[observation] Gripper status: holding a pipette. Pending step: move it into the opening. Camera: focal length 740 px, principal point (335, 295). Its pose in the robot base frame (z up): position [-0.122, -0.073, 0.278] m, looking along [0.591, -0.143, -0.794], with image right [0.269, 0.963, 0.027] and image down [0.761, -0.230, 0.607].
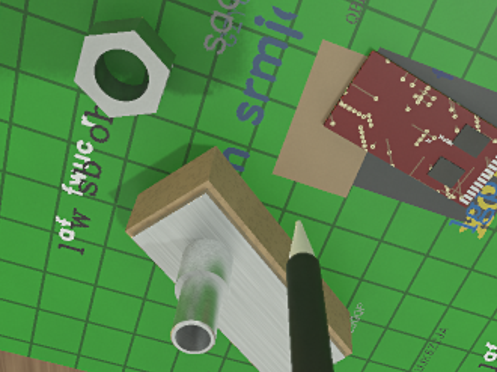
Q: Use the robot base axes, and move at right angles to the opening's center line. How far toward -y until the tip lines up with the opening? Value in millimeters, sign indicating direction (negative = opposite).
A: 42.8
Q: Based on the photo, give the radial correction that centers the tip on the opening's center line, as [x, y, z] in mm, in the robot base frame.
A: [32.3, -42.8, 0.0]
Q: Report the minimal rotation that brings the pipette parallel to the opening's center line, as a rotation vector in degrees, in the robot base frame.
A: [5, 4, 0]
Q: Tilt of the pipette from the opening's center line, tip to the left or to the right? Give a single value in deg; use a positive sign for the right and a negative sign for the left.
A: -2
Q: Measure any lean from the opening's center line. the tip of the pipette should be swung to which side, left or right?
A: right
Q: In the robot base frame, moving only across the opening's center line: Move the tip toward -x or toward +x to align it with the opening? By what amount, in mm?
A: +x, 32.3 mm
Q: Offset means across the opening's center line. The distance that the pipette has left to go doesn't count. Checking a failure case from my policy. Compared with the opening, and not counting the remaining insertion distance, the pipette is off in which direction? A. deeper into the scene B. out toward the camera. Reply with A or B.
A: B
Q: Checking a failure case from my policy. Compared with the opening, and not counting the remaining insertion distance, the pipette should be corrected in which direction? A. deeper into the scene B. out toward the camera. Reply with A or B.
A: A
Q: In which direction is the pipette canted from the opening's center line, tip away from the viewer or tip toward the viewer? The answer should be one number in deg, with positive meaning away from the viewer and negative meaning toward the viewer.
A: 6
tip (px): (298, 223)
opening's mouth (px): (192, 338)
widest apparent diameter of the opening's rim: 36 px
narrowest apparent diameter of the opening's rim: 27 px
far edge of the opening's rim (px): (191, 351)
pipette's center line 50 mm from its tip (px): (309, 336)
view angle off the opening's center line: 41°
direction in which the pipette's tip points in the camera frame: [-0.08, -0.53, 0.84]
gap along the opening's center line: 5.5 mm
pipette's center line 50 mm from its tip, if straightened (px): (295, 354)
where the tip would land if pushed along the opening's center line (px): (299, 211)
